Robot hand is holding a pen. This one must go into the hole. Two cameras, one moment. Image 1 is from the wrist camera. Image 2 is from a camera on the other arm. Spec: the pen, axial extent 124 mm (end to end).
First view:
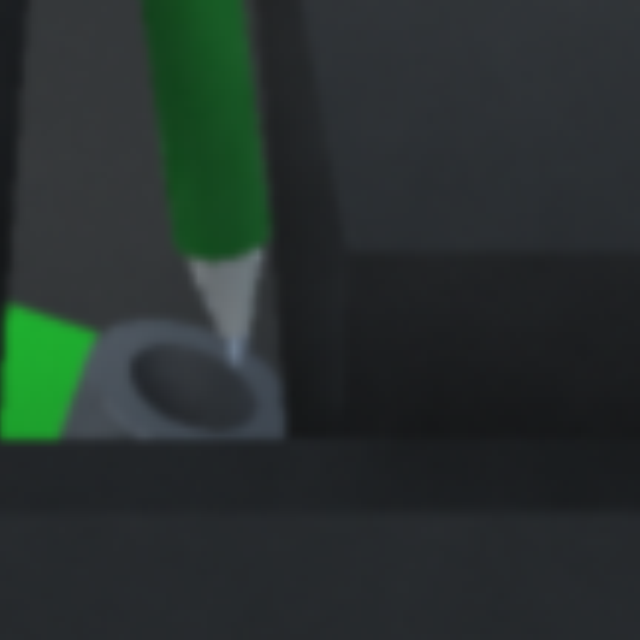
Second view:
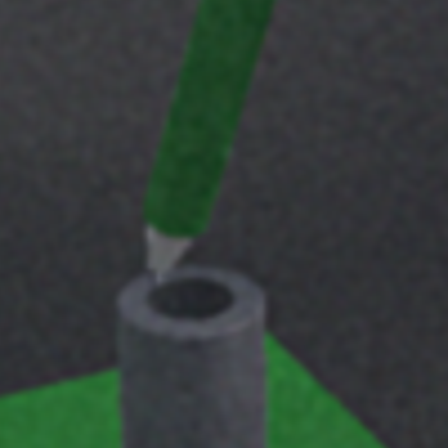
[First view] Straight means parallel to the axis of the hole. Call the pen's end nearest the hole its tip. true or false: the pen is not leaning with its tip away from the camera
false
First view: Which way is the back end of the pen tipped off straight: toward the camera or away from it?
The back end is tipped toward the camera.
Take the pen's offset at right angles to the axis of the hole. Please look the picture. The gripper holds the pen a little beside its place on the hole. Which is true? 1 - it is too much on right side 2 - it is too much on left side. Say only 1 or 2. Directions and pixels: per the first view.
1
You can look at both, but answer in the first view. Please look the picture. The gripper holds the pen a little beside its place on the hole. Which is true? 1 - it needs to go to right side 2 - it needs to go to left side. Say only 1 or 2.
2
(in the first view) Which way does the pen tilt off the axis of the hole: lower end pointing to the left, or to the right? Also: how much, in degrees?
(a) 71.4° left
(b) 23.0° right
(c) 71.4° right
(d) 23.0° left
b
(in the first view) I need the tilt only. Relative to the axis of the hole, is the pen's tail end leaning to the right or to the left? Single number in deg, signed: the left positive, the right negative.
23.0
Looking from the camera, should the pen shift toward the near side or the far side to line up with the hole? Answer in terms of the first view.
Near side
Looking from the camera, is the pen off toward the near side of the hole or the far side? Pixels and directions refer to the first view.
Far side
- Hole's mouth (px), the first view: (192, 386)
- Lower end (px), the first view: (237, 360)
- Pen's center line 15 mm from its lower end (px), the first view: (215, 187)
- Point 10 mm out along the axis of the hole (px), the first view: (233, 275)
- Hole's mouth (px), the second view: (190, 299)
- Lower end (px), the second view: (155, 282)
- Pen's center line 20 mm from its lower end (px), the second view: (192, 156)
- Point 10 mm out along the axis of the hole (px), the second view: (189, 217)
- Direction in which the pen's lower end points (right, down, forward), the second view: [-0.21, 0.67, 0.71]
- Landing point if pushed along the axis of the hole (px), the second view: (155, 293)
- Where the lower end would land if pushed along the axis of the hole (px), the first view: (232, 376)
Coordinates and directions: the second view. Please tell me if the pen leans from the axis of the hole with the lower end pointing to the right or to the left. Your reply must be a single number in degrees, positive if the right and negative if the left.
-12.2
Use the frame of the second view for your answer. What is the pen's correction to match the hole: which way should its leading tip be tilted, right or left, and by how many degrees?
Right, 12.2 degrees
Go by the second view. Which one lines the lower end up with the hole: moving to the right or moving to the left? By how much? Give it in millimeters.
3.8 mm right
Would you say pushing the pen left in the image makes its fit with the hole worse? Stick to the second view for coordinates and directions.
Yes
